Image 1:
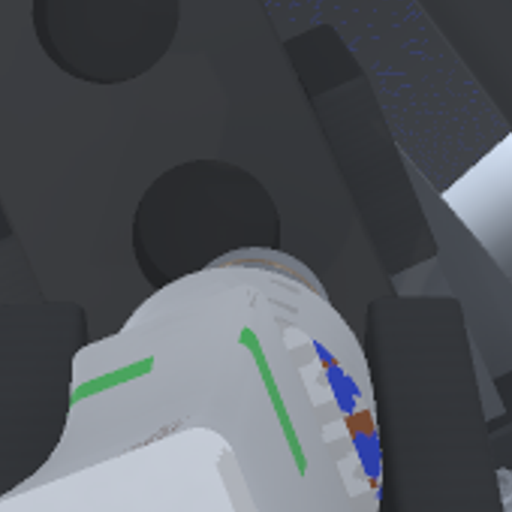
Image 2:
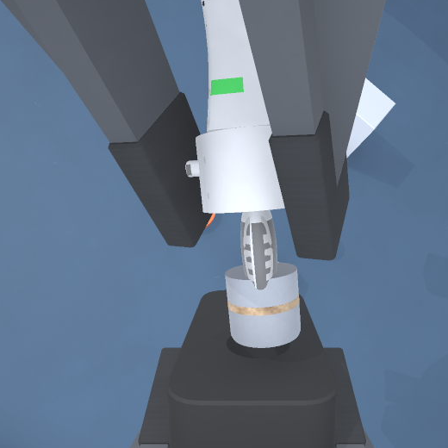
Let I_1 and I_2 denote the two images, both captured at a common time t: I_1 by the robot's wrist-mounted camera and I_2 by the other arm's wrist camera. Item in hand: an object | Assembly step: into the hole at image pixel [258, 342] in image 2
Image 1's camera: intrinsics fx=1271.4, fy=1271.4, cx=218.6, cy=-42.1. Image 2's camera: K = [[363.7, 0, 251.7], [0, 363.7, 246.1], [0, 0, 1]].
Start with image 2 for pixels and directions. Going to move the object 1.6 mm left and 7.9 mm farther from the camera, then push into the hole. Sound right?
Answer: Not yet. Tilt the object's tail end 4.7 degrees right, pivoting on its tip. Then make that move, and slide it straight in.
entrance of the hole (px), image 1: [206, 234]
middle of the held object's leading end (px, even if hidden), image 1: [257, 322]
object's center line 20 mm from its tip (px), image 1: [240, 388]
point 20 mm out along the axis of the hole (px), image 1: [203, 276]
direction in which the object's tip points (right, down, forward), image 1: [0.09, 0.05, 0.99]
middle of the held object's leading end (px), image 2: [265, 332]
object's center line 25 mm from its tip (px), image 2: [255, 201]
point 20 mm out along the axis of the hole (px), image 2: [258, 251]
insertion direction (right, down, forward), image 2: [0.00, 0.98, 0.20]
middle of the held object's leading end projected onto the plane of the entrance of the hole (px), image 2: [265, 361]
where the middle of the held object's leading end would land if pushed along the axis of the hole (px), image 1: [255, 308]
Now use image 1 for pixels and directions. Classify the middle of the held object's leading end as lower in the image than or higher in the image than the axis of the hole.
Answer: lower
